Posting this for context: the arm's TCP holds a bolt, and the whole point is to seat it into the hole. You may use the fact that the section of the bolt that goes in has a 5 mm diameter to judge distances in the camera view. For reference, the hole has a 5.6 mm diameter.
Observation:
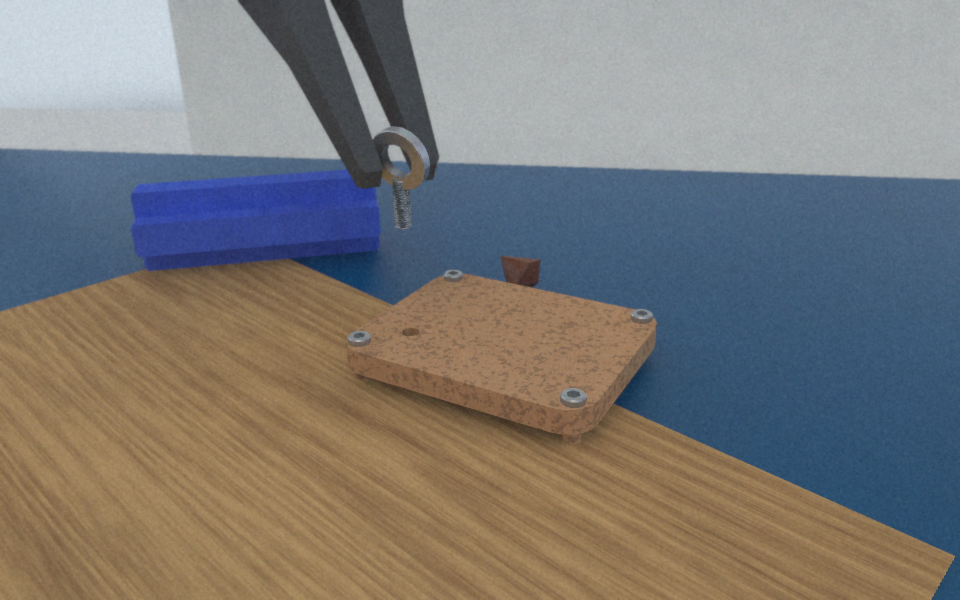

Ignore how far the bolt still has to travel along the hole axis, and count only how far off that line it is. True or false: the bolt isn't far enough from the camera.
False

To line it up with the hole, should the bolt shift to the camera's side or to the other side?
the camera's side

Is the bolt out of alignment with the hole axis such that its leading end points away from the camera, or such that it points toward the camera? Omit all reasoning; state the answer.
away

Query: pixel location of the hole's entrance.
(410, 331)

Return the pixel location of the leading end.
(402, 224)

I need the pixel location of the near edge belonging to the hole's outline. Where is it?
(410, 335)

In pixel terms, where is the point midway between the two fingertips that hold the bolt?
(399, 176)

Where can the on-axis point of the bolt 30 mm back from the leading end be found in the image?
(398, 133)

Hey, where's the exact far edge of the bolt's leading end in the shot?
(402, 220)

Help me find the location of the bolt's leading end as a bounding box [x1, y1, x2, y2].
[394, 220, 410, 229]

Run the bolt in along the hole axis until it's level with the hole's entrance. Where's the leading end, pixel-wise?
(407, 315)

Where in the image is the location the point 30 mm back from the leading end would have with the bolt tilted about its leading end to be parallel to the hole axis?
(396, 122)

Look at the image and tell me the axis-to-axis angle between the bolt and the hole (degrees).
16°
